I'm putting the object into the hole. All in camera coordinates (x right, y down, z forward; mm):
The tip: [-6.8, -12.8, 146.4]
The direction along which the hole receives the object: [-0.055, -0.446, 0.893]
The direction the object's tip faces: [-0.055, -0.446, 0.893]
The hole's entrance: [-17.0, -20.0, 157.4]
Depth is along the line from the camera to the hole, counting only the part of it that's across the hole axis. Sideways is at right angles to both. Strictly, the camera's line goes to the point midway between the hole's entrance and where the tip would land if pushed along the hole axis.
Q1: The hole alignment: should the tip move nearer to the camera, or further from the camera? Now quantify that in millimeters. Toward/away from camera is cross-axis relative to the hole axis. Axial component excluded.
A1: 0.8 mm nearer

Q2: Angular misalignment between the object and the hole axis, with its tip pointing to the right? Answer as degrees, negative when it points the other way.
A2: 0

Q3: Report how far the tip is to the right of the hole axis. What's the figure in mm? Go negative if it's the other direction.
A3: 9.5
